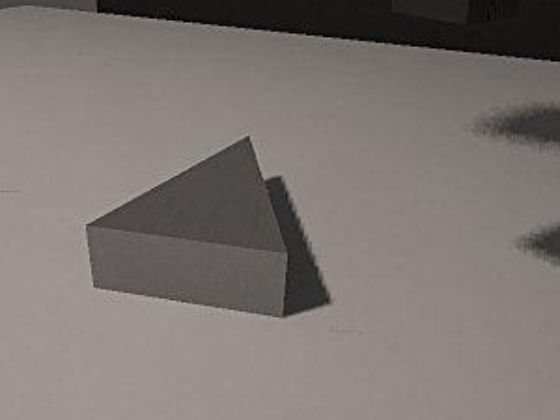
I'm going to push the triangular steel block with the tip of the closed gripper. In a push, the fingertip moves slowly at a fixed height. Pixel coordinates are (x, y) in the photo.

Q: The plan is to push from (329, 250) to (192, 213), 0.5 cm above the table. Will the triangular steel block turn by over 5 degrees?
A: Yes
